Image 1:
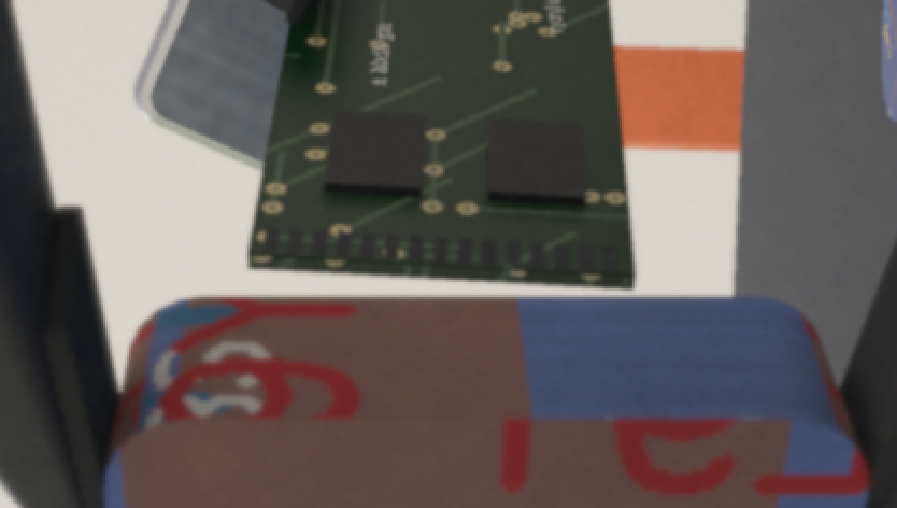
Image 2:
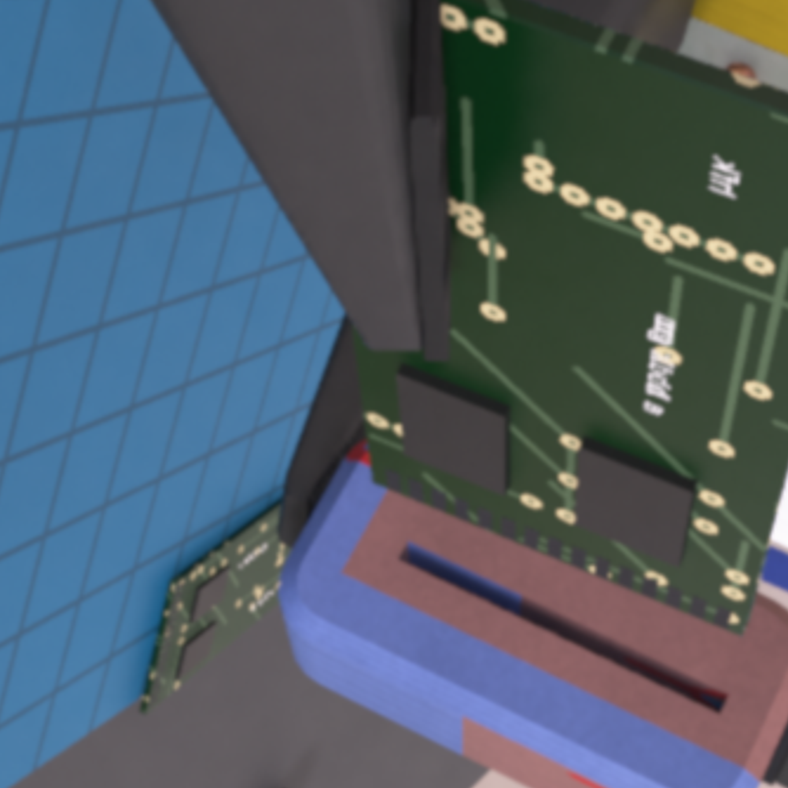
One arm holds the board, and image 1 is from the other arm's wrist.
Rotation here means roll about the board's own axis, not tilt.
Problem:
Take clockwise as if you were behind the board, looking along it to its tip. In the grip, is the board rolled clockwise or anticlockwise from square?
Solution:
clockwise
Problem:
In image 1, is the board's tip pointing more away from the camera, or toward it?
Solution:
toward
